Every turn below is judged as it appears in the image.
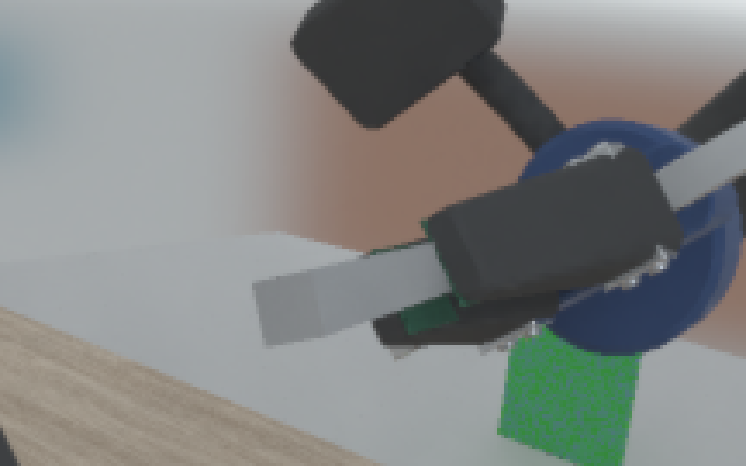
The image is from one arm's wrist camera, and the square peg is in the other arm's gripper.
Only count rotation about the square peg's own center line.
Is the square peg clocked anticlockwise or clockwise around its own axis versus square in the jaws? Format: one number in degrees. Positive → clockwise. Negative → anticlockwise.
16.0
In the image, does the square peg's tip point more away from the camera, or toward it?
Toward
